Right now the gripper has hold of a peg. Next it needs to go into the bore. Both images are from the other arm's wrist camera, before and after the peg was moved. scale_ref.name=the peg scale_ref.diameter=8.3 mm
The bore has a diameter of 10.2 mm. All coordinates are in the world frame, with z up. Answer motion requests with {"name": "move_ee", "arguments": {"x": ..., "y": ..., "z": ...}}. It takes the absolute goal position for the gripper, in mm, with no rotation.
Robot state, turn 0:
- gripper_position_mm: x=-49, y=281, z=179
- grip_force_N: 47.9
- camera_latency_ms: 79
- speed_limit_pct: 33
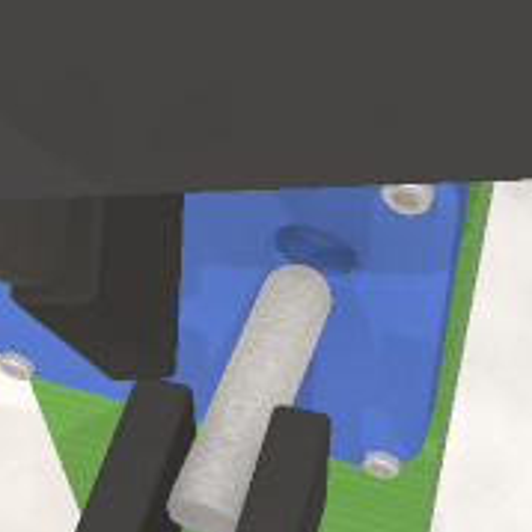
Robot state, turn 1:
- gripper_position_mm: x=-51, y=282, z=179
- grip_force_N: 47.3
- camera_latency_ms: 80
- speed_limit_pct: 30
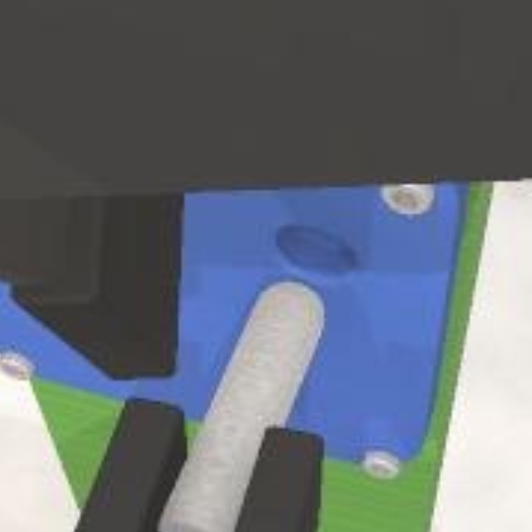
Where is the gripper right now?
x=-51, y=282, z=179
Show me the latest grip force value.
47.3 N
